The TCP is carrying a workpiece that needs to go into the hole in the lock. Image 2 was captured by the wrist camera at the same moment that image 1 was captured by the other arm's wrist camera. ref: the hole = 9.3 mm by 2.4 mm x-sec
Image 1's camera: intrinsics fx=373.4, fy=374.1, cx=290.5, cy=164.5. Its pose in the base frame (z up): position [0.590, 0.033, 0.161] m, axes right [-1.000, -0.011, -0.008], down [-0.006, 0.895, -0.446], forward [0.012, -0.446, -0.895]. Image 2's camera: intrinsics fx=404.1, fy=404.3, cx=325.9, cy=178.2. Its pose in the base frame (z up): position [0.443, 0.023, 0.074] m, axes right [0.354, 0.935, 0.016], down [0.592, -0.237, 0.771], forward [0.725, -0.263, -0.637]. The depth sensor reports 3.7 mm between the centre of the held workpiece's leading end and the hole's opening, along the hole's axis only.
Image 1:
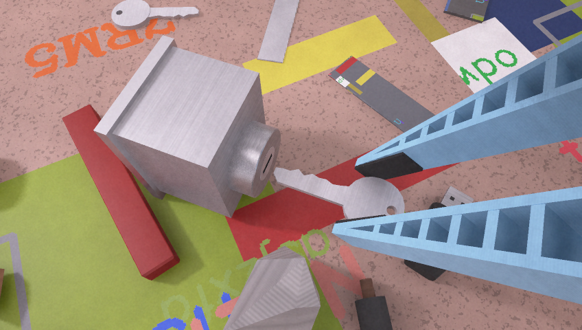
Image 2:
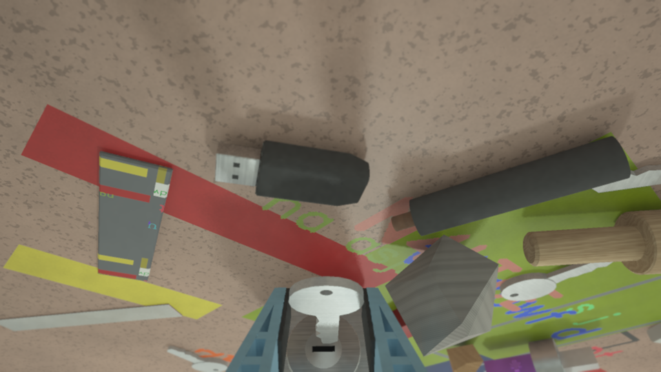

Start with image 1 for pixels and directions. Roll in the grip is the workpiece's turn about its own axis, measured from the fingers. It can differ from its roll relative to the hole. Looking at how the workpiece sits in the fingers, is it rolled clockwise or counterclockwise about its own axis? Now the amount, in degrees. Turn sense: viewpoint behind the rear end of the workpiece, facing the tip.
0°

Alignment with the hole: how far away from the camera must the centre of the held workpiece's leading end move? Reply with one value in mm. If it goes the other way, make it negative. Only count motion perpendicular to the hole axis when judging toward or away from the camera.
-1

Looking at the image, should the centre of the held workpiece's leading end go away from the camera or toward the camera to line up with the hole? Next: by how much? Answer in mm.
Toward, 1 mm
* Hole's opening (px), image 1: x=267, y=163
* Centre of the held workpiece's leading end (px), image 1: x=274, y=170
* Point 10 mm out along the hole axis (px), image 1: x=289, y=171
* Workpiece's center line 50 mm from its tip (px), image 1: x=391, y=212
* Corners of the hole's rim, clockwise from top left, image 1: x=271, y=153, x=271, y=155, x=263, y=174, x=262, y=171
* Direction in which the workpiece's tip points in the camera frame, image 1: [-0.93, -0.32, 0.17]
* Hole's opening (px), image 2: x=323, y=348
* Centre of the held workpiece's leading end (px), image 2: x=326, y=341
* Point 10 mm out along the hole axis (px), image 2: x=323, y=340
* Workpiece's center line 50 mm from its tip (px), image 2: x=326, y=287
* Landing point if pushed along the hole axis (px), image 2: x=326, y=344
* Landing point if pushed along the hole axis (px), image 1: x=266, y=168

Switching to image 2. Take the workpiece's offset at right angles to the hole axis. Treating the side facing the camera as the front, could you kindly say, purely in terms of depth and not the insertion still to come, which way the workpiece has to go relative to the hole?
Toward the front

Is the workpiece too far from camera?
Yes
